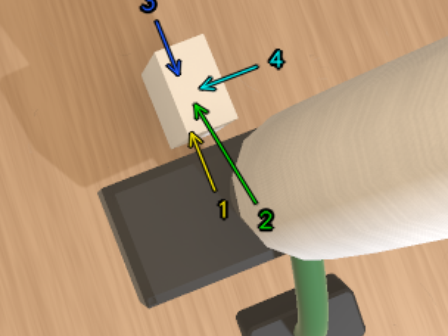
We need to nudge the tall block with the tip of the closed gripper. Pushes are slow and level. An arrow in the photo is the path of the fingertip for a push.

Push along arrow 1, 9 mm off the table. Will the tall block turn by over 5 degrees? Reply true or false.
false
